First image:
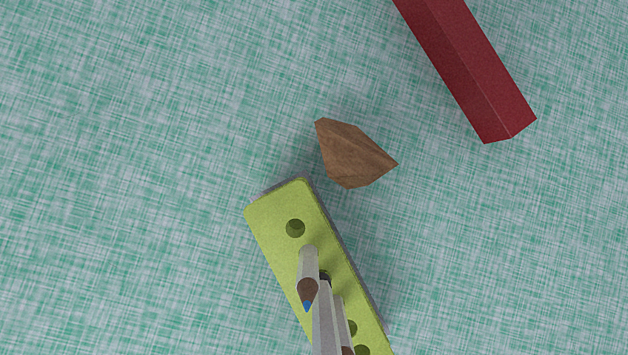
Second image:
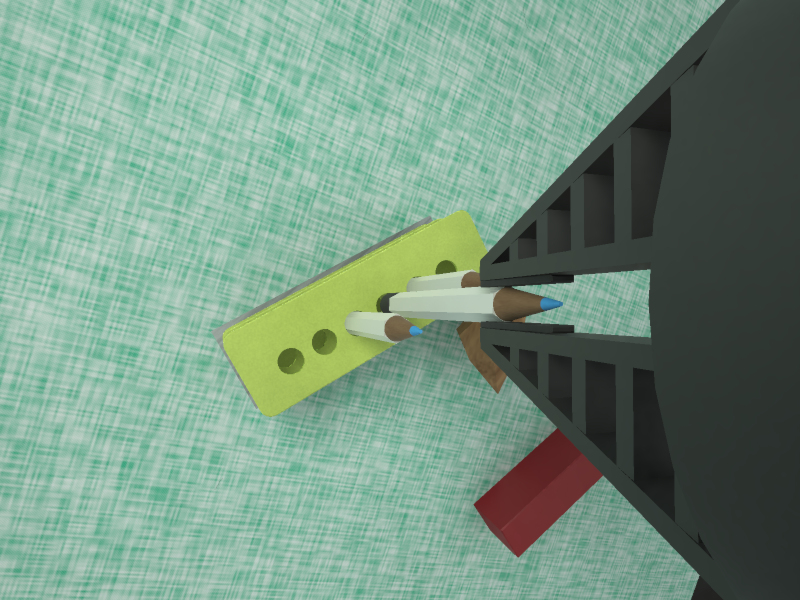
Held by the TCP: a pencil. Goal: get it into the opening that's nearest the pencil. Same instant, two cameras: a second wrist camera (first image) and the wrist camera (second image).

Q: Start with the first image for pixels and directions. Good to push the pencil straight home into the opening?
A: Yes. It's lined up and straight, so guide it straight in.
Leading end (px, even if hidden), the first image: (321, 280)
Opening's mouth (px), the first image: (321, 279)
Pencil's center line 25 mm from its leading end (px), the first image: (322, 301)
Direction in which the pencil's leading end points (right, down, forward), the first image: [-0.01, -0.04, 1.00]
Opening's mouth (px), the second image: (388, 305)
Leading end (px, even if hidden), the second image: (390, 304)
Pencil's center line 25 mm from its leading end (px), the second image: (414, 304)
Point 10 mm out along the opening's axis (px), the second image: (396, 305)
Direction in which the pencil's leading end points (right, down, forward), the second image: [-0.32, 0.01, 0.95]
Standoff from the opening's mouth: 2.4 mm
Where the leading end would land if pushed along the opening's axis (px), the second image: (388, 304)
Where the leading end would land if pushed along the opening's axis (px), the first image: (321, 278)
